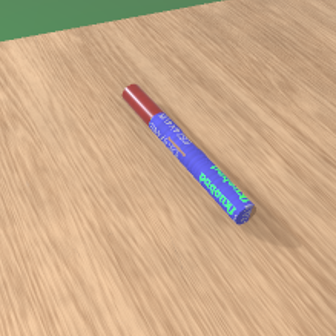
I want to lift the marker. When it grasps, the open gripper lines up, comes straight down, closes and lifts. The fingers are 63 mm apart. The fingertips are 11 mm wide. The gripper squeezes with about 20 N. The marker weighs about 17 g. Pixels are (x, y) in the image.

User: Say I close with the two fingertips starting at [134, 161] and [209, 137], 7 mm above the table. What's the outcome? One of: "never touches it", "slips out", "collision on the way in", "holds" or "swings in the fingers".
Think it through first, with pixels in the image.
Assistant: Way in: clear.
The fingers overlap it by 9 mm from their tips.
Width at the pads: 15 mm
Once gripped, the pads press on it head-on.
Weight: about 17 g
Center of mass: [180, 145], 1 mm horizontally from the middle of where it's gripped
The pads can hold that.
Answer: holds
